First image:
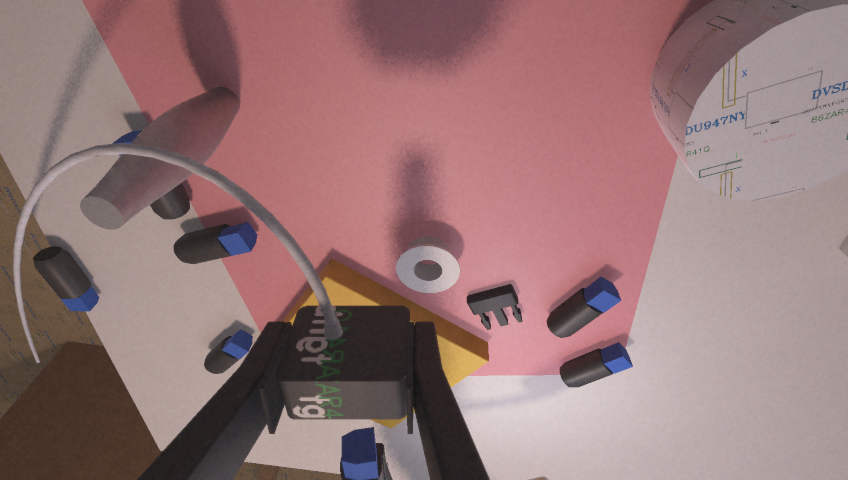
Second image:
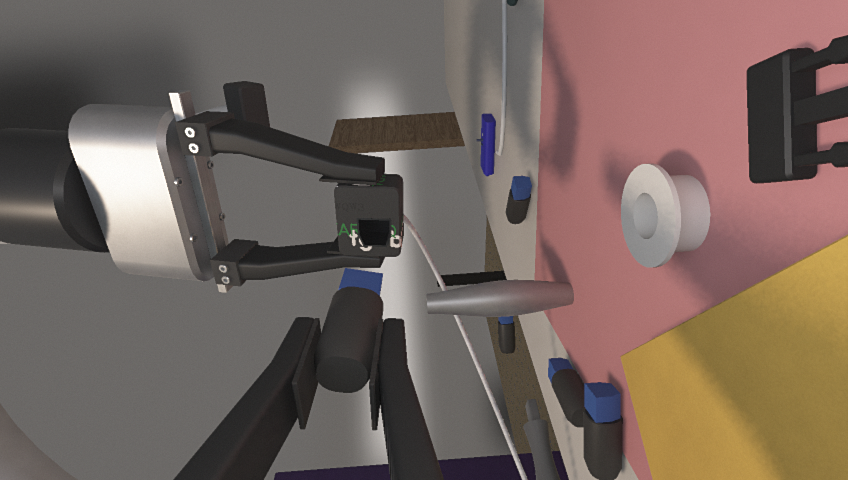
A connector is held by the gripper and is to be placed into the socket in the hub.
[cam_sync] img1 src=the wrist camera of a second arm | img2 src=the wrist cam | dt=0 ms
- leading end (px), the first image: (358, 445)
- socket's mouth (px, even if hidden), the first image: (339, 371)
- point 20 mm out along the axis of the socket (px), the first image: (345, 405)
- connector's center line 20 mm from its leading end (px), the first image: (362, 468)
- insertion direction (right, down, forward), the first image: [0.00, -0.83, -0.56]
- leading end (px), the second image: (362, 284)
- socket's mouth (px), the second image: (374, 232)
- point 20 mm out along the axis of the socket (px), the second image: (368, 251)
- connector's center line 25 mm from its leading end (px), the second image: (354, 322)
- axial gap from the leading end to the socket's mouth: 52.7 mm
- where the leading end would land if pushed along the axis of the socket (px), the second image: (379, 229)
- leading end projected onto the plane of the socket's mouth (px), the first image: (346, 366)
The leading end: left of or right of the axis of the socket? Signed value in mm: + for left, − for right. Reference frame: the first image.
-2.7
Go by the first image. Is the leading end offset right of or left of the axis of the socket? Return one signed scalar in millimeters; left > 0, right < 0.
-2.7
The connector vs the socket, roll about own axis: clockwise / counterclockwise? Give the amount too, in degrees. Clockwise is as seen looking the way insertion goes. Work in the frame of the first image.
9 degrees clockwise
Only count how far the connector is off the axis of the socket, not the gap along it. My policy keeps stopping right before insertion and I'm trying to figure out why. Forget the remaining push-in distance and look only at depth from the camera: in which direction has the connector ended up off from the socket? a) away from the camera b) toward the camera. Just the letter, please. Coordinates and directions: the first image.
a
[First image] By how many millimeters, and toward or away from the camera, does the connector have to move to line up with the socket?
1.9 mm toward the camera.
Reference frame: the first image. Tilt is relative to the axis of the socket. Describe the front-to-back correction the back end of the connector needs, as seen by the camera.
Leaning toward the camera
